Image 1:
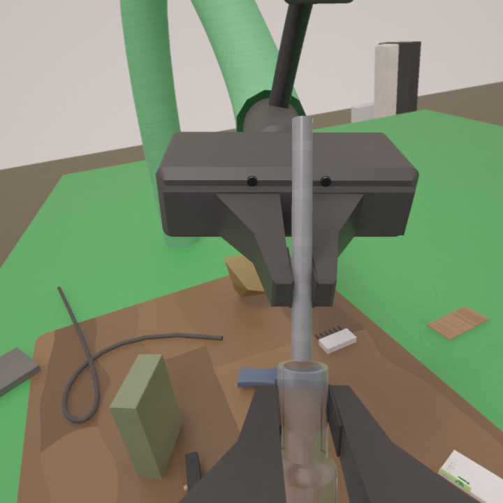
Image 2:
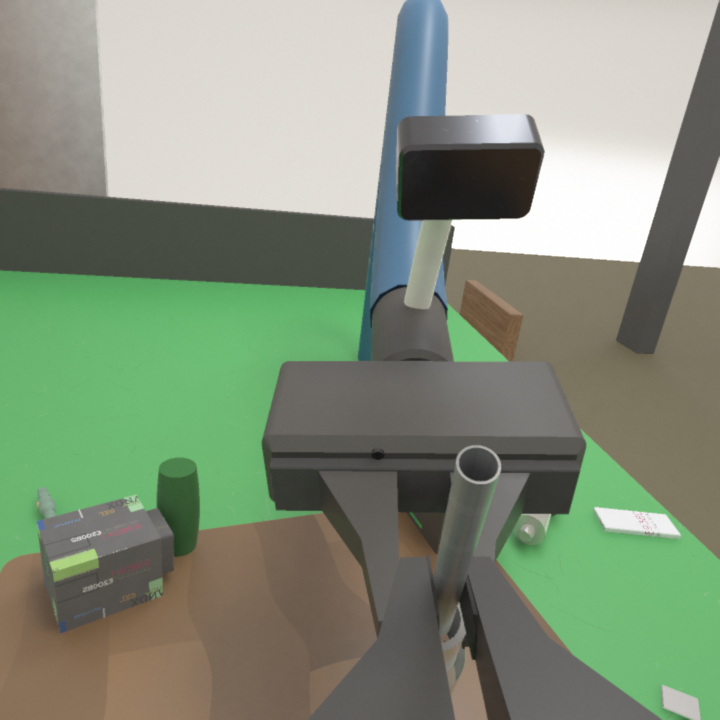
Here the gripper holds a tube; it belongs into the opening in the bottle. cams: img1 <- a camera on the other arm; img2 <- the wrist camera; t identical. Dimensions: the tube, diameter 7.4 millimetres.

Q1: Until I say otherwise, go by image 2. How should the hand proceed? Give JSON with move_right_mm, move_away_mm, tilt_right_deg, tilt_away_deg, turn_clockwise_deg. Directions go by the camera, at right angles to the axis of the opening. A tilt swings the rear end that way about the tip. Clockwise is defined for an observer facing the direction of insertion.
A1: {"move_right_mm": -0.8, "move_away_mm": 1.8, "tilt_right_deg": 0, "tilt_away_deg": 0, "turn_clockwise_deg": 0}
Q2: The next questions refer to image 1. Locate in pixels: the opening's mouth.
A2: x=302, y=366
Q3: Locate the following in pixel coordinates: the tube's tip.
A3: x=301, y=358
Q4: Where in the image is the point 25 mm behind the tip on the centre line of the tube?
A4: x=301, y=290
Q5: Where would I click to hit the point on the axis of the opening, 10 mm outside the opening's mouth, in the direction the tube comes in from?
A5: x=302, y=338
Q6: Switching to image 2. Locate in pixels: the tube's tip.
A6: x=437, y=622
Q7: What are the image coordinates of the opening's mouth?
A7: x=436, y=617
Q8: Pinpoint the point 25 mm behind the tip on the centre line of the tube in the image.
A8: x=445, y=591
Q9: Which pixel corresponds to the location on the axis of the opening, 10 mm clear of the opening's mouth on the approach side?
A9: x=439, y=605
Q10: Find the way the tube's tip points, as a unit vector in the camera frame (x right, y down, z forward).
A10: [0.03, 0.64, 0.77]
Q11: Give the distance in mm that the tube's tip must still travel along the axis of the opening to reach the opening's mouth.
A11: 2.1 mm
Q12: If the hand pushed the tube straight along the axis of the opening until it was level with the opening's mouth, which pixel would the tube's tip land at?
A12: x=437, y=624
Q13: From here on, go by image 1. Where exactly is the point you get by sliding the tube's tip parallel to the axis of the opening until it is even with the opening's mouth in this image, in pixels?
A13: x=301, y=364
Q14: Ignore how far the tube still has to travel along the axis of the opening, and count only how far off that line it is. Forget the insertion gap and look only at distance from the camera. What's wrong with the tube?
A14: Too far from the camera.
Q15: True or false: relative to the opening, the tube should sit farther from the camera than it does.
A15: False
